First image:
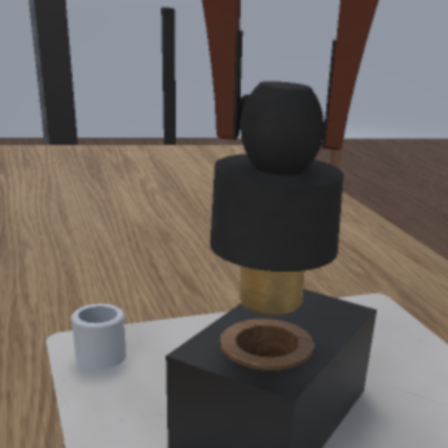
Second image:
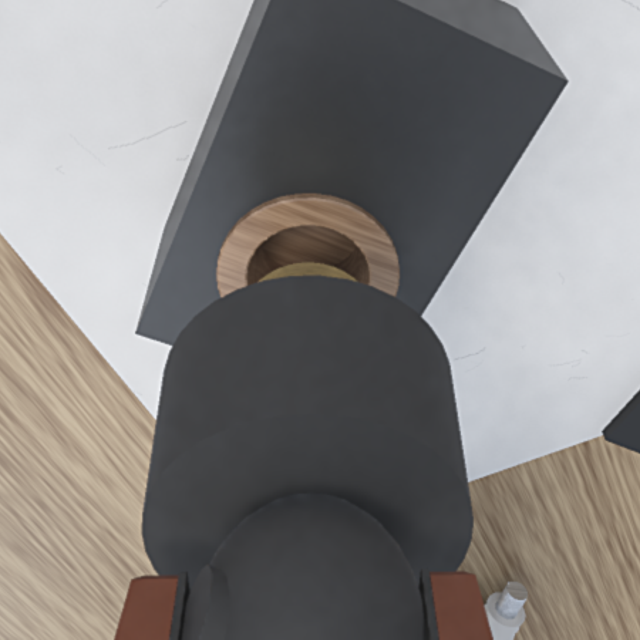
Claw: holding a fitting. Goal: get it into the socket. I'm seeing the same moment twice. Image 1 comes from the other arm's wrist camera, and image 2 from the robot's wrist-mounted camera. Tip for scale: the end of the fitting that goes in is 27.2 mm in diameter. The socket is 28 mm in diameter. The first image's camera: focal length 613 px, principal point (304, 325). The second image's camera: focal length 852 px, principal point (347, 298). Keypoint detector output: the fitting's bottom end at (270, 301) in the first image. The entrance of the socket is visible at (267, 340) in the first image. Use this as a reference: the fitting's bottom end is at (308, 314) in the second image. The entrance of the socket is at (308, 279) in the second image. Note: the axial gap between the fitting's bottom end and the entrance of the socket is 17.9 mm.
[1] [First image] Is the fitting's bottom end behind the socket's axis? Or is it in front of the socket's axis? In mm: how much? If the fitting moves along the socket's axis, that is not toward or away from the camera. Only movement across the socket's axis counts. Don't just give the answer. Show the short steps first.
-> The first image: tip at (270, 301), socket at (267, 340)
The second image: tip at (308, 314), socket at (308, 279)
Let g be the gap along the axis, d the offset away from the first image's camera, and s the offset to the right in the first image
s ≈ 0.1 mm
In the first image it looks 17.0 mm out along the axis: 0.87 g + 0.5 d = 17.0
In the second image it looks 7.3 mm out along the axis: 0.55 g - 0.83 d - 0.04 s = 7.3
Solving: g = 17.8 mm, d = 3.0 mm
Answer: Behind, 3.0 mm
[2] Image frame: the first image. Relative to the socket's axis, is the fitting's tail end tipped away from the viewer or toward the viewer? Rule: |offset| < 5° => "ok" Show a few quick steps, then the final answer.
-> If it were straight, the fitting would be seen about 64° from end-on
It's seen about 64° from end-on
Its tail end leans 64 - 64 = 0°
Answer: ok
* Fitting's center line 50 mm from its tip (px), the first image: (278, 188)
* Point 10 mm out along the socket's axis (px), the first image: (269, 320)
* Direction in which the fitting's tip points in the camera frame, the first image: [-0.09, 0.88, 0.47]
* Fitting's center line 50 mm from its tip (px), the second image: (308, 498)
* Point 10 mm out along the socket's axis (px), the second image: (308, 305)
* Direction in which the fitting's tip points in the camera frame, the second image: [-0.04, -0.57, 0.82]
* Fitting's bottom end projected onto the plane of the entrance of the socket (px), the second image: (308, 268)
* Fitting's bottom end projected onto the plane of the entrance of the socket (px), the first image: (268, 337)
